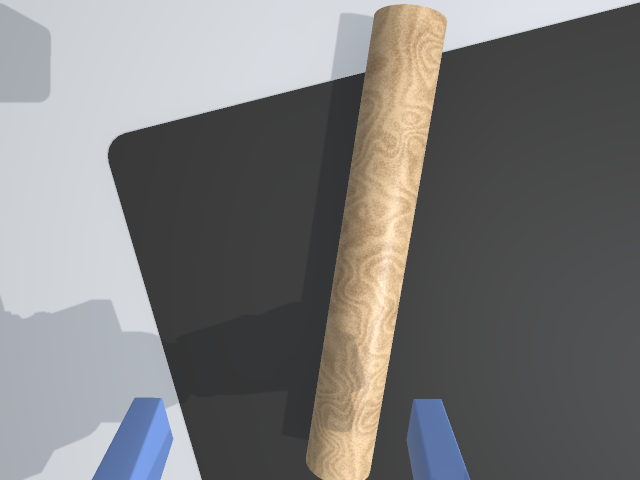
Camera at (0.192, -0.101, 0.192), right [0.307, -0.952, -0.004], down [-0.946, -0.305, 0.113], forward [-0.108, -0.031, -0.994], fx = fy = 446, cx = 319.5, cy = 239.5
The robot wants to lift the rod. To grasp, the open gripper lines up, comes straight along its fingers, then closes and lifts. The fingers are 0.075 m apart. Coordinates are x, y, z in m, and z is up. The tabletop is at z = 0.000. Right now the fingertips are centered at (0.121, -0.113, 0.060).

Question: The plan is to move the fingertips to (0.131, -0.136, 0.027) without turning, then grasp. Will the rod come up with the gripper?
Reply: No.

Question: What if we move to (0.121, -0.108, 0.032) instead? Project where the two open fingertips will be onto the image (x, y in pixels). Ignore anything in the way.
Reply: (180, 377) and (381, 378)
